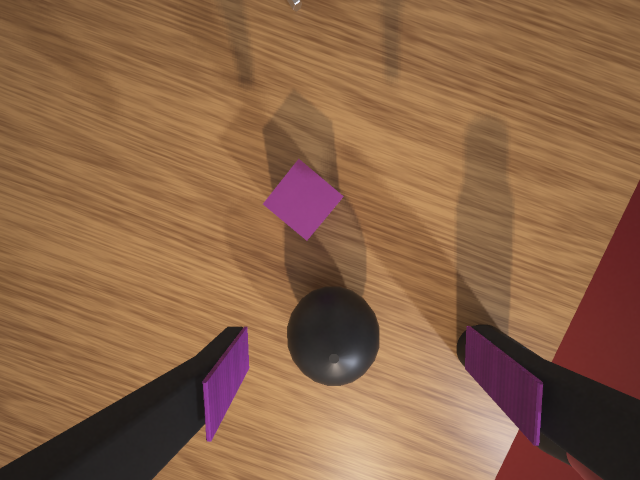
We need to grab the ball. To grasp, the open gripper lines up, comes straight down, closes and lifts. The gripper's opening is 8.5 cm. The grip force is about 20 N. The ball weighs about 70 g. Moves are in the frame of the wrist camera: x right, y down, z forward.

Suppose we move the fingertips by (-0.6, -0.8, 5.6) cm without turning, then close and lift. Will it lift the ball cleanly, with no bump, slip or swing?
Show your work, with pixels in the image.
Open fingertips: (264, 296) and (402, 295)
Their height above the table: 3.9 cm
Way in: clear.
The fingers overlap it by 1.4 cm from their tips.
They meet a corner or a slope.
That's too steep for friction to hold.
Answer: No.
